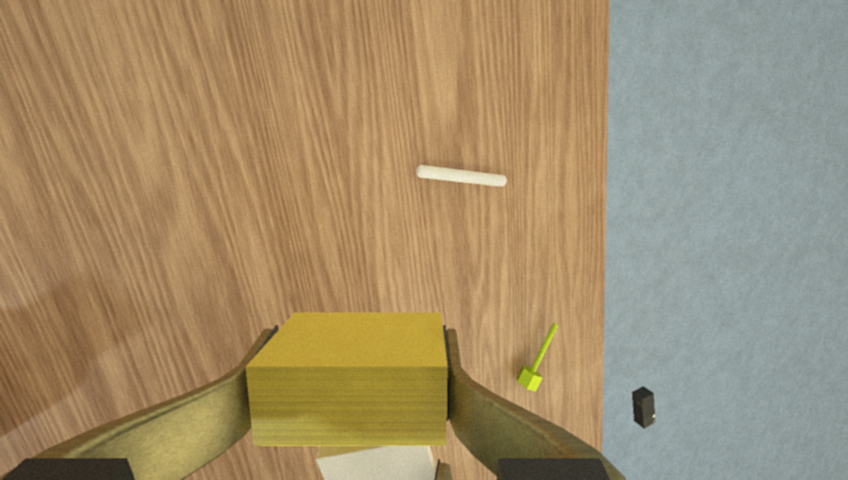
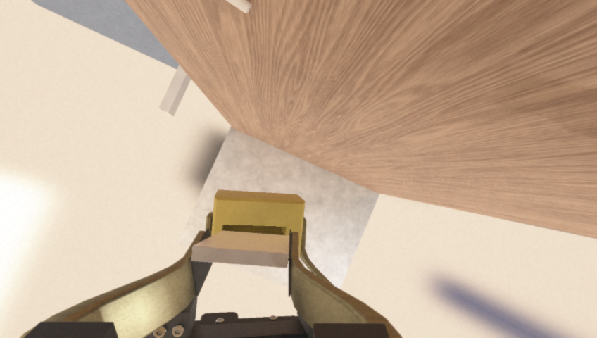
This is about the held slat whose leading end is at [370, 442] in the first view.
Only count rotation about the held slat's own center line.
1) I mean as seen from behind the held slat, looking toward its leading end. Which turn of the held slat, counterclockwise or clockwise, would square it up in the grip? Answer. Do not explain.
Counterclockwise

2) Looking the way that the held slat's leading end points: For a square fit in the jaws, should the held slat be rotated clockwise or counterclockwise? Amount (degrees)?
Counterclockwise, 4°
